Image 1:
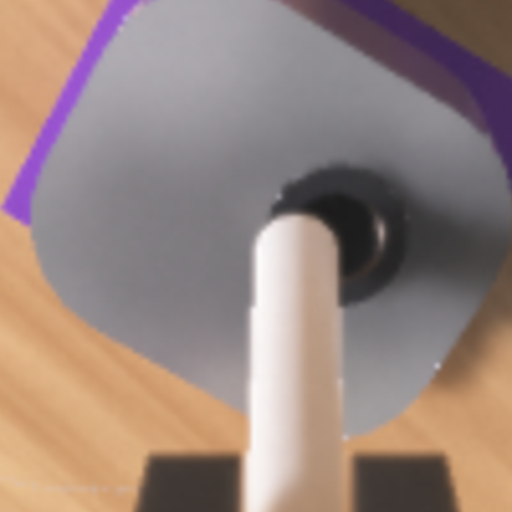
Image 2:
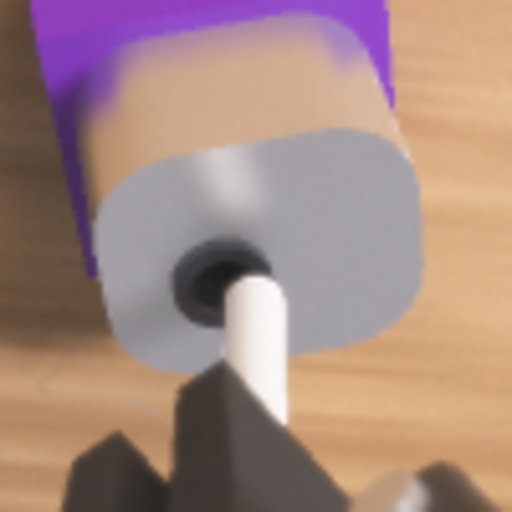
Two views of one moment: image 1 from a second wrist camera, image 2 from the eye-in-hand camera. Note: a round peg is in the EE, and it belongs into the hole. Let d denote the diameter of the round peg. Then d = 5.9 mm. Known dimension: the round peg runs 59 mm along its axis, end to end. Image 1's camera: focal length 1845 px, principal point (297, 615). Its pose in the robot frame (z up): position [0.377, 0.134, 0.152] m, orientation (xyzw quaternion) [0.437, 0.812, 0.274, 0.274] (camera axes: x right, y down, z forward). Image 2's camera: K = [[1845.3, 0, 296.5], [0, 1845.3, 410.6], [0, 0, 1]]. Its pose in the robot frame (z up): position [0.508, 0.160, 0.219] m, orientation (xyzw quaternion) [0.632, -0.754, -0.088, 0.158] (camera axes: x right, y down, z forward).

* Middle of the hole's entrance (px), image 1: (337, 237)
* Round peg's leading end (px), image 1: (297, 252)
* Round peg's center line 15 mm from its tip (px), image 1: (297, 360)
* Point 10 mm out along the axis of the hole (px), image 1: (337, 272)
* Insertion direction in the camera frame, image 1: [0.02, -0.43, 0.90]
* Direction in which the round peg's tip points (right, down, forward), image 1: [0.00, -0.63, 0.77]
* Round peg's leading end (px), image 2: (254, 302)
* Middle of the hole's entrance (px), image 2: (223, 288)
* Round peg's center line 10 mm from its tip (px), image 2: (254, 350)
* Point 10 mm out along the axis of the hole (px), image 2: (238, 349)
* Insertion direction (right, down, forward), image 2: [-0.18, -0.65, 0.74]
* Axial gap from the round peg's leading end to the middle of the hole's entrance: 0.48 cm
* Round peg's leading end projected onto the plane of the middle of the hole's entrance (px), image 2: (246, 273)
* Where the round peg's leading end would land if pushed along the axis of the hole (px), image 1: (298, 236)
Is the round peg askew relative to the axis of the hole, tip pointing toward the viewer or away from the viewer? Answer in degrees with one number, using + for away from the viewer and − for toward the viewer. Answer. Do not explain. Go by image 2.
12.2
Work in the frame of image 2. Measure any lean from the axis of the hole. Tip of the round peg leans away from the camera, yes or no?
Yes
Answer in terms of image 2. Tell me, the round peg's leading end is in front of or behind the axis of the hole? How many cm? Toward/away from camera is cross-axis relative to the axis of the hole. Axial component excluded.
In front, 0.12 cm
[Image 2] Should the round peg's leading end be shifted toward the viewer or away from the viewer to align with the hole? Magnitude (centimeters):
Away, 0.12 cm
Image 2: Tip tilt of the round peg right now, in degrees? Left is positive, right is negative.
-6.9°
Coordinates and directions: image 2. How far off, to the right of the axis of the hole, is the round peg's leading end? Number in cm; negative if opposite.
0.27
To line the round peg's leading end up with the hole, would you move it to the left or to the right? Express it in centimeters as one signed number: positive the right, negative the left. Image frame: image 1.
0.30
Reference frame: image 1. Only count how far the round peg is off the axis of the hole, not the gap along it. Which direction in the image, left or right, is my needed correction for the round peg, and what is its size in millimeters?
Right, 3.0 mm
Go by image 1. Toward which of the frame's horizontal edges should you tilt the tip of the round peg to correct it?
Toward the bottom edge
